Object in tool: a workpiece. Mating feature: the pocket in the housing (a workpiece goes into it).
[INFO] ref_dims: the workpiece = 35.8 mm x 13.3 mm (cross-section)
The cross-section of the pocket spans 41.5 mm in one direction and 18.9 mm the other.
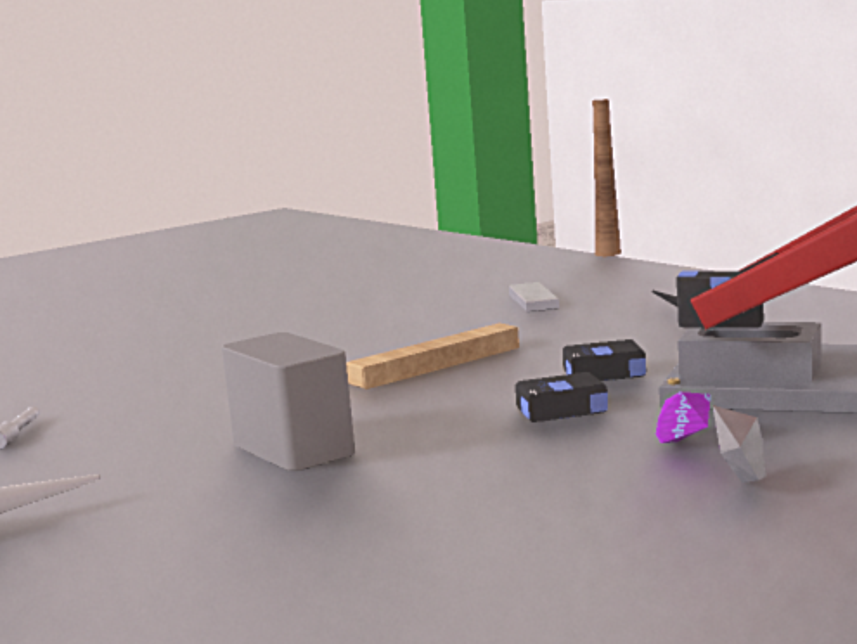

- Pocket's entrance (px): (750, 331)
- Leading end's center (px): (721, 323)
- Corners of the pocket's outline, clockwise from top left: (707, 325), (800, 326), (794, 337), (699, 335)
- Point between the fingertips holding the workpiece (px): (704, 308)
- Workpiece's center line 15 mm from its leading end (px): (719, 290)
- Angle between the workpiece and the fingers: 64°
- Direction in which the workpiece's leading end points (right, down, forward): [0.08, 0.95, 0.31]
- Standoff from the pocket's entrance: 7.5 mm
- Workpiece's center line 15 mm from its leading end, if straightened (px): (720, 289)
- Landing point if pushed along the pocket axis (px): (721, 340)
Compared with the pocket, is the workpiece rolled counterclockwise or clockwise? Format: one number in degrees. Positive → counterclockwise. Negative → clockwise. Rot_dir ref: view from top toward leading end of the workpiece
0
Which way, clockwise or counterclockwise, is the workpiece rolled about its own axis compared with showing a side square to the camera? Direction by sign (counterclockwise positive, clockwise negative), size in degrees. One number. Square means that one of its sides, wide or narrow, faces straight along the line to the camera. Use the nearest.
-11
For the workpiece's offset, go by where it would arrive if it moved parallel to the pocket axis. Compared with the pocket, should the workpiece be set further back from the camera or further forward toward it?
Further back
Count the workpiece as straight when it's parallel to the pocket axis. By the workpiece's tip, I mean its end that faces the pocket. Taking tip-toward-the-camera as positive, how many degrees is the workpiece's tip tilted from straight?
-3 degrees
